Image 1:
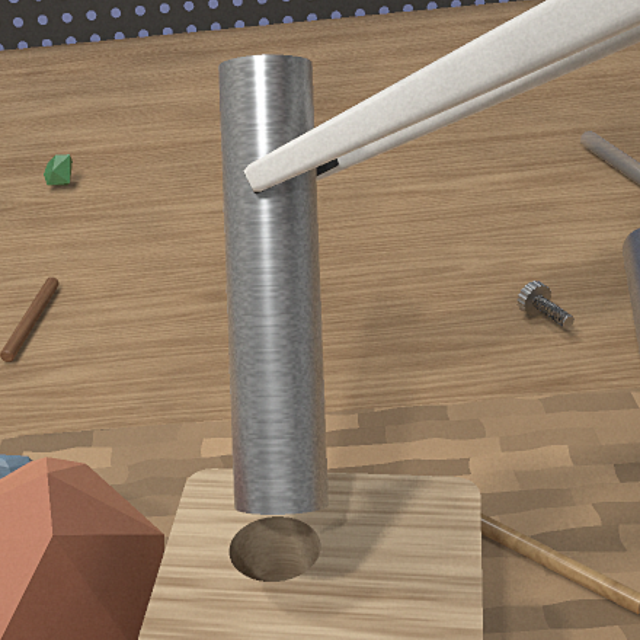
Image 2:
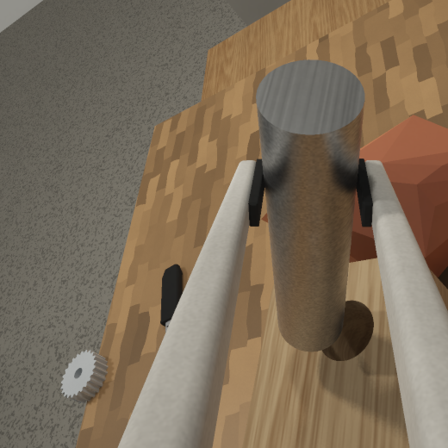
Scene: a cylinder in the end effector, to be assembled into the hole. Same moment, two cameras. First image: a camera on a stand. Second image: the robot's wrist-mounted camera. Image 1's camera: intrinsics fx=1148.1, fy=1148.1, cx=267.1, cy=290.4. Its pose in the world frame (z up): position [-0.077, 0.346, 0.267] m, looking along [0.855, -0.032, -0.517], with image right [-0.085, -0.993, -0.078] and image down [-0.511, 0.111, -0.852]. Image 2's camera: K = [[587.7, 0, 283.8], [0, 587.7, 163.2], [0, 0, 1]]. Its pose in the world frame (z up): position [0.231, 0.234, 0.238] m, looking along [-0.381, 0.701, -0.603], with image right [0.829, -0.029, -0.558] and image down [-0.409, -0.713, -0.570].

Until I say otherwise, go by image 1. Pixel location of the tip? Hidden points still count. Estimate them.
(281, 506)
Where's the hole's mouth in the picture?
(274, 548)
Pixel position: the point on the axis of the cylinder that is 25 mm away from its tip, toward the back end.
(277, 404)
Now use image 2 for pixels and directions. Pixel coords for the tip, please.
(310, 320)
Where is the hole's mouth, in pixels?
(345, 329)
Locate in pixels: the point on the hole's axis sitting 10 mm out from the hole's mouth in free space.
(331, 318)
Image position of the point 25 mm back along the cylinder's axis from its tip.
(310, 285)
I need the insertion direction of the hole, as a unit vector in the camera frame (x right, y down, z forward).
[0.56, 0.57, 0.60]
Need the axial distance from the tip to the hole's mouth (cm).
1.77
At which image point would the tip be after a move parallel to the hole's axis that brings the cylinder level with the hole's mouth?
(335, 339)
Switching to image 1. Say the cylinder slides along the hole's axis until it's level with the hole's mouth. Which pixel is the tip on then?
(286, 559)
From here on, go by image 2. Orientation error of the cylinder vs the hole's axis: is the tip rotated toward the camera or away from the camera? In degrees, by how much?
25° away
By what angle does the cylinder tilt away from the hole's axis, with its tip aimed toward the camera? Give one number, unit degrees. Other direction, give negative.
-25
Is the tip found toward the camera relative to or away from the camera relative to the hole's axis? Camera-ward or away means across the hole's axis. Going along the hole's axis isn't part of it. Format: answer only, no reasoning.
Away
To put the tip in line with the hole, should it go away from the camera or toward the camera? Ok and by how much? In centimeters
0.09 cm toward
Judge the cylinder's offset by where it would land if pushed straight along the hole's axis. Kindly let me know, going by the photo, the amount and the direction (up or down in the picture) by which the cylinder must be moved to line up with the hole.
Up, 5.0 mm
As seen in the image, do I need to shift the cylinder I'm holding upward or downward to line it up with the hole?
upward
